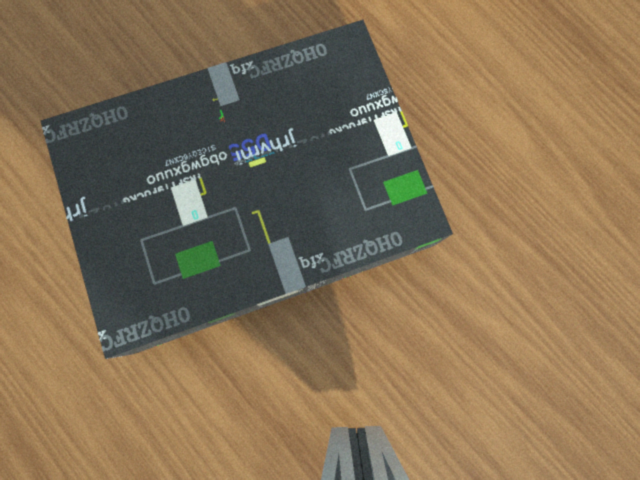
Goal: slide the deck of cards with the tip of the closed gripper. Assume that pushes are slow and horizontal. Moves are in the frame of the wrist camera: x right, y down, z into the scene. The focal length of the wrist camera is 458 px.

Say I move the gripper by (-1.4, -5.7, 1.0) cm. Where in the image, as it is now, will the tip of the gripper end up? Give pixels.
(298, 197)

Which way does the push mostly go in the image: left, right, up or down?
up

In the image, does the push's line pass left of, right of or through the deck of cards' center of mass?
Right of it

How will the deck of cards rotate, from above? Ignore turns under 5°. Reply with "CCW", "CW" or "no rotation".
CCW
